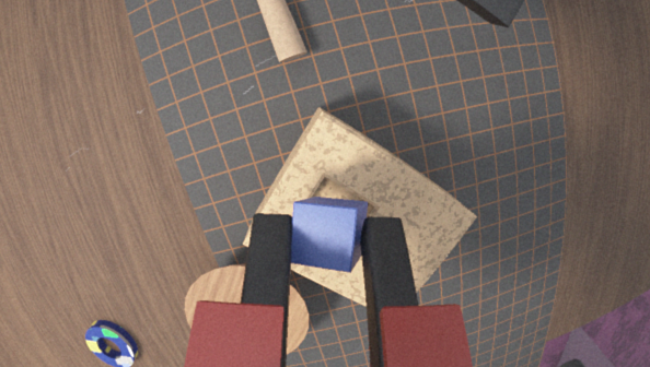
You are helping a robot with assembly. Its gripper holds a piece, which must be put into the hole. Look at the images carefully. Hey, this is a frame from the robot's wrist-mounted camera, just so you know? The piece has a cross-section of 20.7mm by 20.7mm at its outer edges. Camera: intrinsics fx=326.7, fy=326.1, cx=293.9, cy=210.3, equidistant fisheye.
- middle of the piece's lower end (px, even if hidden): (339, 224)
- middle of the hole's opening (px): (334, 217)
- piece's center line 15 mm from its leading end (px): (331, 230)
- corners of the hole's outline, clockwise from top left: (324, 177), (375, 207), (342, 253), (293, 226)
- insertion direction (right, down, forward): [0.03, -0.36, 0.93]
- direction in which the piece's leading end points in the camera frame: [0.34, -0.10, 0.94]
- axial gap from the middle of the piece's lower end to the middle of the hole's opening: 12 mm
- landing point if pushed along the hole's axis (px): (337, 213)

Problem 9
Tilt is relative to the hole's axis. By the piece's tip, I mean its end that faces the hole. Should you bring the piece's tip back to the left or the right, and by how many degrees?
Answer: The left, 14°

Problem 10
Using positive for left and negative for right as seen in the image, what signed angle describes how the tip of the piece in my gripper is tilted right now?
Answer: -14°

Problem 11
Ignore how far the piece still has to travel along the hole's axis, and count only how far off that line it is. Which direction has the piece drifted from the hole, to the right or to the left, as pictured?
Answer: It has drifted to the right.

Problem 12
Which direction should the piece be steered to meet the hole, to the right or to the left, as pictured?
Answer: It should be steered to the left.

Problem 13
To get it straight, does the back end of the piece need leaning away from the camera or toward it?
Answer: Away from the camera

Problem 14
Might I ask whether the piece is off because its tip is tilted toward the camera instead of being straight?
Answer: No

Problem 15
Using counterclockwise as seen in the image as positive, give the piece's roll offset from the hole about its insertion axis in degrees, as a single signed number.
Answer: 29

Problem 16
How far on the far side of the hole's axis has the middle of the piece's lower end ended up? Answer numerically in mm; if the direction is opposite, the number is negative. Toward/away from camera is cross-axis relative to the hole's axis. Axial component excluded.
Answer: -1
